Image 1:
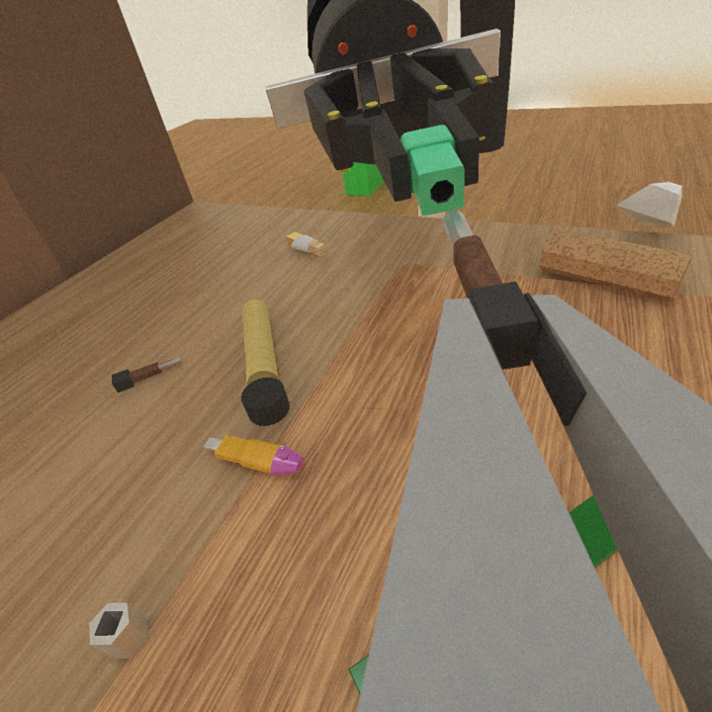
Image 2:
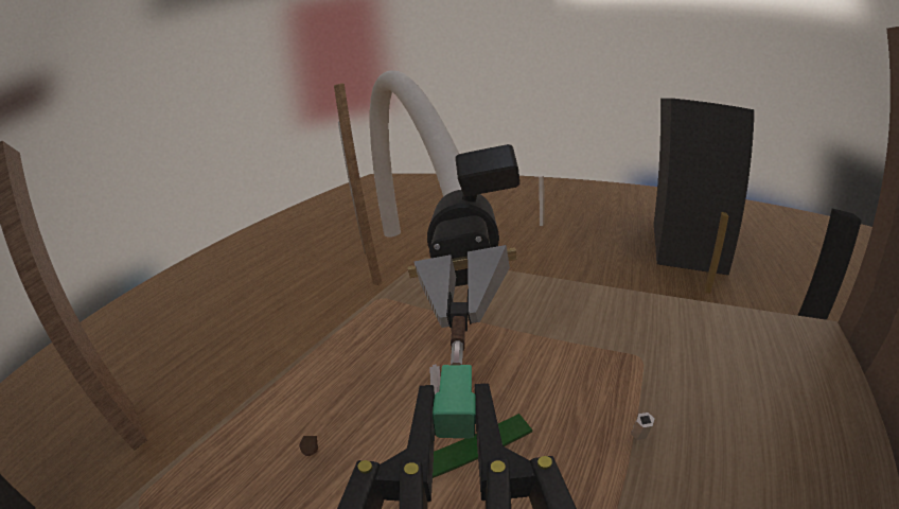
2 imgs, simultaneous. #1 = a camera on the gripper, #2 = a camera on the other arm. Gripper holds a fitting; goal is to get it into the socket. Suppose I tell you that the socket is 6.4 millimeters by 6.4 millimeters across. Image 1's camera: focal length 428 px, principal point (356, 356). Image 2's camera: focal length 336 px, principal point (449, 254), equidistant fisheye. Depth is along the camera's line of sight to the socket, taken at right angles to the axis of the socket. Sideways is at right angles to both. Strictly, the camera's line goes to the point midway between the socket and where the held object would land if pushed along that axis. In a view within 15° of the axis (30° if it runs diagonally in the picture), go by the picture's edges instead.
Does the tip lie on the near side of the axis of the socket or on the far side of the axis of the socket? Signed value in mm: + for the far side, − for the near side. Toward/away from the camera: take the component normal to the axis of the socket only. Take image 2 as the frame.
+3
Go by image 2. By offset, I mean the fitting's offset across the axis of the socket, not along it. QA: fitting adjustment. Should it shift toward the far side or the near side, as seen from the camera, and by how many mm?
Near side, 3 mm
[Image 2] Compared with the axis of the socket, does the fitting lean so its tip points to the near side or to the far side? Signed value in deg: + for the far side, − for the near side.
0
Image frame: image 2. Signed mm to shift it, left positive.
-1 mm
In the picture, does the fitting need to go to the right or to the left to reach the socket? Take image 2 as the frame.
It needs to go to the right.
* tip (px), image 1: (453, 219)
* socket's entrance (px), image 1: (442, 191)
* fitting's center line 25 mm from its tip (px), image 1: (474, 268)
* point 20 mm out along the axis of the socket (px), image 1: (456, 225)
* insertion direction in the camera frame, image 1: [-0.06, -0.72, 0.69]
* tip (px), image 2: (456, 366)
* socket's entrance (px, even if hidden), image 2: (457, 376)
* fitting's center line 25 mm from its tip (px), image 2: (458, 337)
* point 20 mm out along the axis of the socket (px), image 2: (458, 350)
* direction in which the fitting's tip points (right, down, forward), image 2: [-0.05, 0.36, -0.93]
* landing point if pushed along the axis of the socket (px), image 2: (455, 381)
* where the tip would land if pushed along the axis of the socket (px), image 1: (445, 201)
